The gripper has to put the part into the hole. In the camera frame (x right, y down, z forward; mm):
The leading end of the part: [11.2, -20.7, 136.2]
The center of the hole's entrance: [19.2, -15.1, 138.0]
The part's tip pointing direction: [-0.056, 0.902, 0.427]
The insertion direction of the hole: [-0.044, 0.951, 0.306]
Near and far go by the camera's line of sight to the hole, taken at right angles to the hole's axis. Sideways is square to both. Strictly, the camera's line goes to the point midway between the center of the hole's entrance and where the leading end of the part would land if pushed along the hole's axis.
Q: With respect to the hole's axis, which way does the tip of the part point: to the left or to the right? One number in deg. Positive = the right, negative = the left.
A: -2

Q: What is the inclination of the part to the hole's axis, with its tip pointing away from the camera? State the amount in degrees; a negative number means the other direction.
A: 7

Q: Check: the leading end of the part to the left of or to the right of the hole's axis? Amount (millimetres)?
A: 8.2 mm left
